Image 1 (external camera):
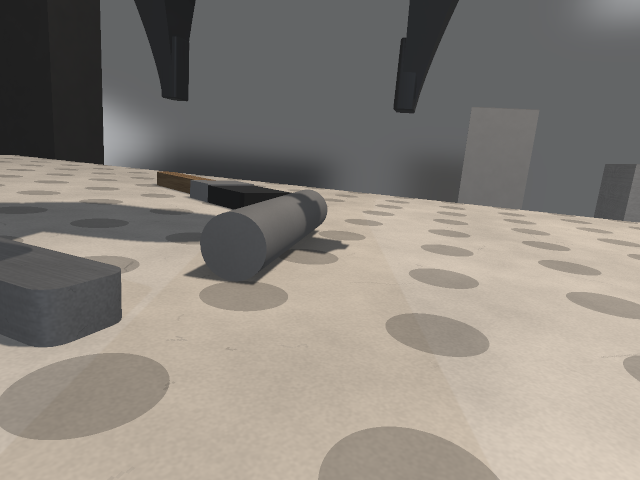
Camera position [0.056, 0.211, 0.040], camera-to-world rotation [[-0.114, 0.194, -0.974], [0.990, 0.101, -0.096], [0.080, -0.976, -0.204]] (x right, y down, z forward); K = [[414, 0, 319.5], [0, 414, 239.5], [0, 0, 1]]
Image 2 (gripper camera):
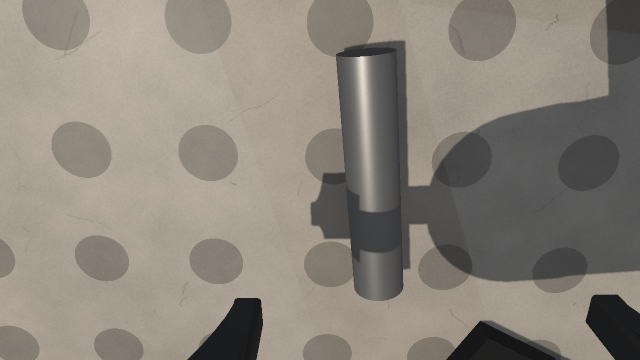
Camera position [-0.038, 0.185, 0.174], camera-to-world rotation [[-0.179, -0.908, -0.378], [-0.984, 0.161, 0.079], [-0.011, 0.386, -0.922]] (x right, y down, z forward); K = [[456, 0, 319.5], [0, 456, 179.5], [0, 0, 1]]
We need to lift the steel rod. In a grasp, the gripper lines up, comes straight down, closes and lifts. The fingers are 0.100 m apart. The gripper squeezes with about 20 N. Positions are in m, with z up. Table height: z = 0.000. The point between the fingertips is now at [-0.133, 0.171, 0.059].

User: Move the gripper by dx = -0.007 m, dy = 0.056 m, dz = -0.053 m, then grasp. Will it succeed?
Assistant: No.

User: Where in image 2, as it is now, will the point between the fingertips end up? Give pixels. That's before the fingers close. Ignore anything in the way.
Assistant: [272, 262]

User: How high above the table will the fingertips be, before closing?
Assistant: 0.007 m

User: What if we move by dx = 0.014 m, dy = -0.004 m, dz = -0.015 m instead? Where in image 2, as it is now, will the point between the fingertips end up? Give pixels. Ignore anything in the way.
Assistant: [422, 245]

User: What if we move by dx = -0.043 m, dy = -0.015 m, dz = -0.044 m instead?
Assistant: [448, 319]
